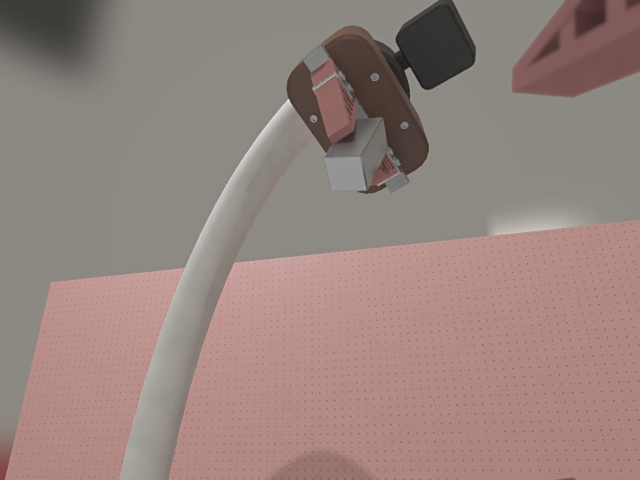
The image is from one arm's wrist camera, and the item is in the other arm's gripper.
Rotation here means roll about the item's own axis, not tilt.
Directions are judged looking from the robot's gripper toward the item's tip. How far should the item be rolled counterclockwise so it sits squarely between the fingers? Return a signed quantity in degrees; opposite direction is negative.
-23
